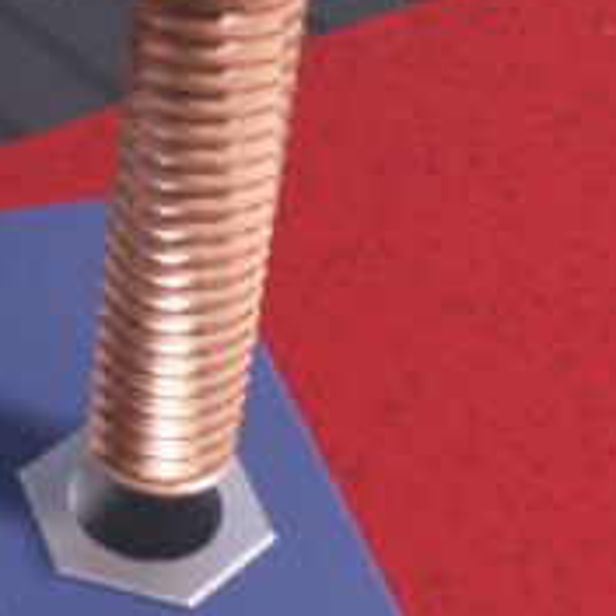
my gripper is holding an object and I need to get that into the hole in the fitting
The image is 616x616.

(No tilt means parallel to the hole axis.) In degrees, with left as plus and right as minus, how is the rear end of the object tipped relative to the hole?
+4.8°
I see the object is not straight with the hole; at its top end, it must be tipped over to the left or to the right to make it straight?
It must be tipped to the right.
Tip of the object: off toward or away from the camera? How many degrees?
Toward, 9.9°
